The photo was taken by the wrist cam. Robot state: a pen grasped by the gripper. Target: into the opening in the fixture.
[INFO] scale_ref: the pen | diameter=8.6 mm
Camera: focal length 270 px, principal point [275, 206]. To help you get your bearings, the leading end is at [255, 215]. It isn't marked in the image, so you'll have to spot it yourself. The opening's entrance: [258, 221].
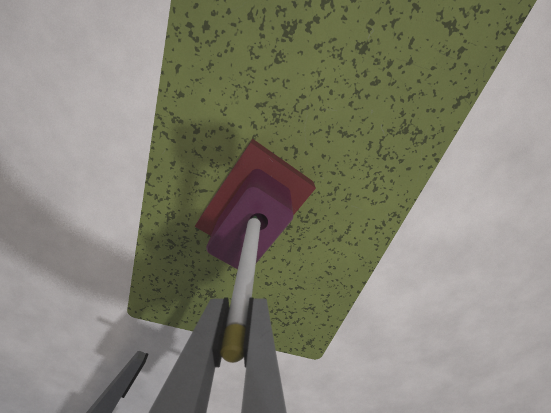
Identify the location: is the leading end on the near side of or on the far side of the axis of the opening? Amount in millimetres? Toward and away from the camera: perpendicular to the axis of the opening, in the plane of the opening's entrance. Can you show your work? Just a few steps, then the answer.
Leading end at [255, 215], opening at [258, 221]
Gap along the axis ≈ 1.8 mm
Pushed straight in, it lands at [255, 214]
Its miss has a component of 6.9 px to the near side
Scale that way ≈ 1.22 px/mm
Offset = 6.9 / 1.22 = 5.7 mm
Answer: Near side, 5.7 mm
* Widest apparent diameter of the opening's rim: 19 px
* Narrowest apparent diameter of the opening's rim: 17 px
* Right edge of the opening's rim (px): [268, 223]
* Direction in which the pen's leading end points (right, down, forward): [0.01, -0.42, 0.91]
